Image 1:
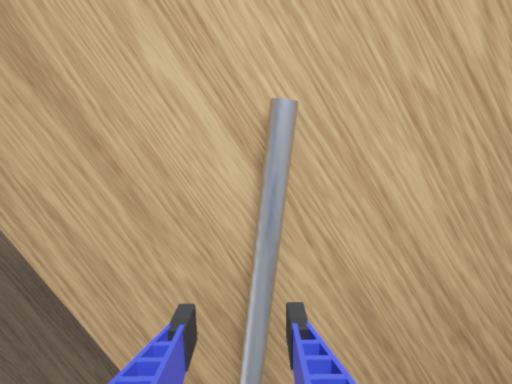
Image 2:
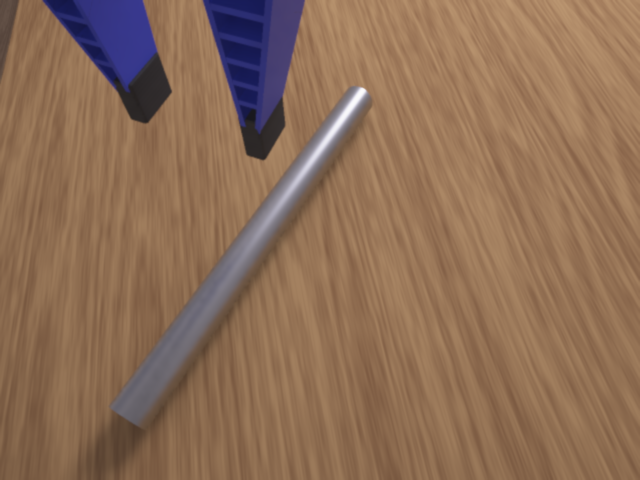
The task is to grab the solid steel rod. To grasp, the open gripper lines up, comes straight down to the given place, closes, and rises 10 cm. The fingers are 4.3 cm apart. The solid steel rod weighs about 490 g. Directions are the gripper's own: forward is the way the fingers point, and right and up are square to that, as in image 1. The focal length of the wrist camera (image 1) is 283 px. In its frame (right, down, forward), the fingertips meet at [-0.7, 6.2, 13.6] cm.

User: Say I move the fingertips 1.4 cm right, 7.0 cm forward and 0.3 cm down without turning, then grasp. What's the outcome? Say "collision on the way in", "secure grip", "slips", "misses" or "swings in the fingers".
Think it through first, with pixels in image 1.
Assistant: Open fingertips: [236, 264] and [295, 263]
Their height above the table: 1.6 cm
Way in: clear.
The fingers overlap it by 0.3 cm from their tips.
They meet a corner or a slope.
That's too steep for friction to hold.
Answer: slips

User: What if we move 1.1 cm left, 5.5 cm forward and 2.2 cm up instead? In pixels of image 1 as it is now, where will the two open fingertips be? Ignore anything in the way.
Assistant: [195, 239] and [260, 237]

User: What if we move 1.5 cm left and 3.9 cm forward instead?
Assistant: [185, 282] and [254, 281]

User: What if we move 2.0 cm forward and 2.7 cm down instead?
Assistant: [207, 343] and [282, 342]

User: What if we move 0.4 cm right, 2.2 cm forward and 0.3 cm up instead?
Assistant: [212, 292] and [289, 291]
